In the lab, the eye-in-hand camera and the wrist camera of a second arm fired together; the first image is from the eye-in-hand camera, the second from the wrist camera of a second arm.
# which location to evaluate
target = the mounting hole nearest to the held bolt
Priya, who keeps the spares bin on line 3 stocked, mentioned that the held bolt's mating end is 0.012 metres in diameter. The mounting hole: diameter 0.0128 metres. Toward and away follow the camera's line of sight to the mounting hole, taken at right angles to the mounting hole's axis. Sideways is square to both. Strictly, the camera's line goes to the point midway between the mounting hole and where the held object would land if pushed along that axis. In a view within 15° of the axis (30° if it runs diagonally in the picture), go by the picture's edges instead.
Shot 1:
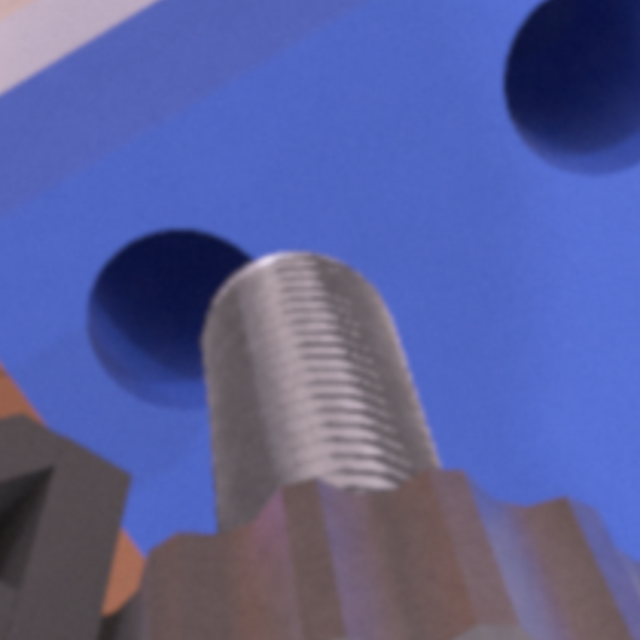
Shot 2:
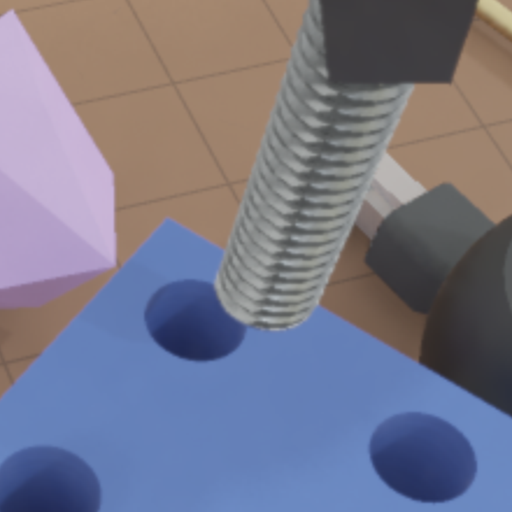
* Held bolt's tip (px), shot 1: (299, 340)
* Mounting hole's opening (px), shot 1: (183, 321)
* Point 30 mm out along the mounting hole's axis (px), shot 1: (192, 501)
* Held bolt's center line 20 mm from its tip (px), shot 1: (324, 466)
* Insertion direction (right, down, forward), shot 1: [-0.18, -0.46, 0.87]
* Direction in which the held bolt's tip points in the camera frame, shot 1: [-0.18, -0.46, 0.87]
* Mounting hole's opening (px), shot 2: (195, 319)
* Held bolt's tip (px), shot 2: (265, 293)
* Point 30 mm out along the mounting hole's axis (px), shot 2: (254, 140)
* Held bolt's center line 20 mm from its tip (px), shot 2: (314, 166)
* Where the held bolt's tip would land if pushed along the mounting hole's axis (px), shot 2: (240, 356)
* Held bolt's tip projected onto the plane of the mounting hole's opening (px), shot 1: (287, 281)
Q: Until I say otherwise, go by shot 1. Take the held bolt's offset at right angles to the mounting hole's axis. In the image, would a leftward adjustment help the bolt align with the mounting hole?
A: Yes
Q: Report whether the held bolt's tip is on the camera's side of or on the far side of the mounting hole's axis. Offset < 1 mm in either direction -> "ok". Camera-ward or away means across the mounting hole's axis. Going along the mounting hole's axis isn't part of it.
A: Camera's side
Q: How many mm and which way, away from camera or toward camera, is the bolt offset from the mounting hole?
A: 2.1 mm toward the camera.
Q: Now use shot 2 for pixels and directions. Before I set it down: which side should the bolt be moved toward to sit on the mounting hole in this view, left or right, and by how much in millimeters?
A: Left, 6.7 millimeters
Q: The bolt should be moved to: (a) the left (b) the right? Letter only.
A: a
